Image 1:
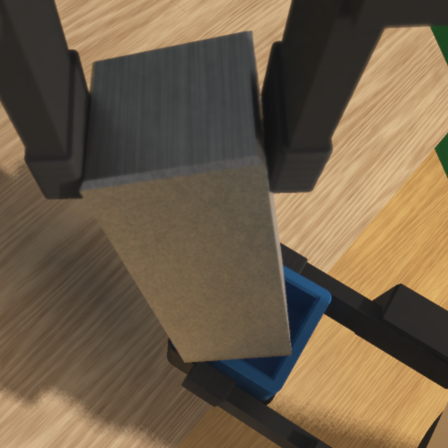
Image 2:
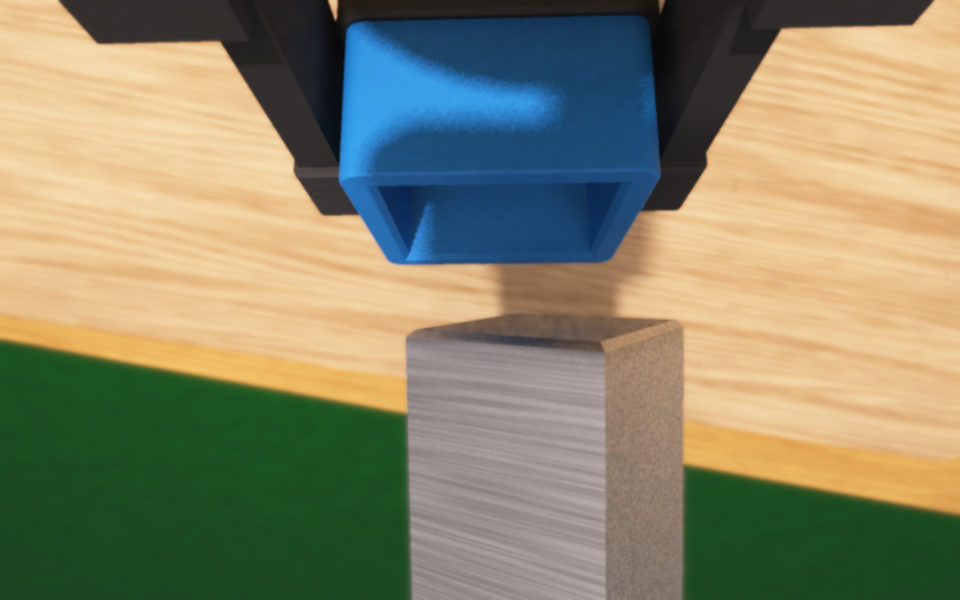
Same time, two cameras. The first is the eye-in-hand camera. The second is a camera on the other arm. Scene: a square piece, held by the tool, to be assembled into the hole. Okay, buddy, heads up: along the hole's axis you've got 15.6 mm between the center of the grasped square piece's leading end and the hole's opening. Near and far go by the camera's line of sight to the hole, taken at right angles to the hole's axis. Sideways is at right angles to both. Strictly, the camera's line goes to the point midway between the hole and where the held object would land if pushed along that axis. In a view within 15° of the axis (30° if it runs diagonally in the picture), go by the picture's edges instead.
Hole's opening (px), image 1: [253, 311]
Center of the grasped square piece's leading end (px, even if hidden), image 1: [234, 311]
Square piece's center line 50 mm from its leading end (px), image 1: [210, 235]
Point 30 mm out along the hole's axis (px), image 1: [267, 285]
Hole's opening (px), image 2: [499, 228]
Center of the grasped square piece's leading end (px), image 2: [550, 324]
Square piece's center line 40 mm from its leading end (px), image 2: [552, 551]
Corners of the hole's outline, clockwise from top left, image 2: [375, 188], [623, 184], [589, 256], [409, 259]
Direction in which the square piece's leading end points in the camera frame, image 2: [-0.02, -1.00, -0.07]
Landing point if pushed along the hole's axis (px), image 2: [548, 236]
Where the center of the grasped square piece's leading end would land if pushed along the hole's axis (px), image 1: [229, 323]
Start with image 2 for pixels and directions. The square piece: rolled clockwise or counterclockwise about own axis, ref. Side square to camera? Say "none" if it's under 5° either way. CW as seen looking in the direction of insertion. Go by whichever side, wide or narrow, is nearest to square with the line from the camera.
Counterclockwise
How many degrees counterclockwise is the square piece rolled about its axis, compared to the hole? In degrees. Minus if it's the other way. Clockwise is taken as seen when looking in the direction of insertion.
33
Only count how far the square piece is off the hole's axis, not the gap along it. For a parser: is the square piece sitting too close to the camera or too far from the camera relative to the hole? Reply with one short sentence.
It is too far from the camera.
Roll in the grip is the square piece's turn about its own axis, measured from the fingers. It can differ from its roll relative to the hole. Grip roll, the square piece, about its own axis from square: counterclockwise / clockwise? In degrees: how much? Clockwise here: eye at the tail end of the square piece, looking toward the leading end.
Clockwise, 1°
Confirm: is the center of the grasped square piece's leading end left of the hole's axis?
No
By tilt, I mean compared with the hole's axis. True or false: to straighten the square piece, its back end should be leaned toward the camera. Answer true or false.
true
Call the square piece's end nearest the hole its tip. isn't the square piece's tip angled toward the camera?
yes
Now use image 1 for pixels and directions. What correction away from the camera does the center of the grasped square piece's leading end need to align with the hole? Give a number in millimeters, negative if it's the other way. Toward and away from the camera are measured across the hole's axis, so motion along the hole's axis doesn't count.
8
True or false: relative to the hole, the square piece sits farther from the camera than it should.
False
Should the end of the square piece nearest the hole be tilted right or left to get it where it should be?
left
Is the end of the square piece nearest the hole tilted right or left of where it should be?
right
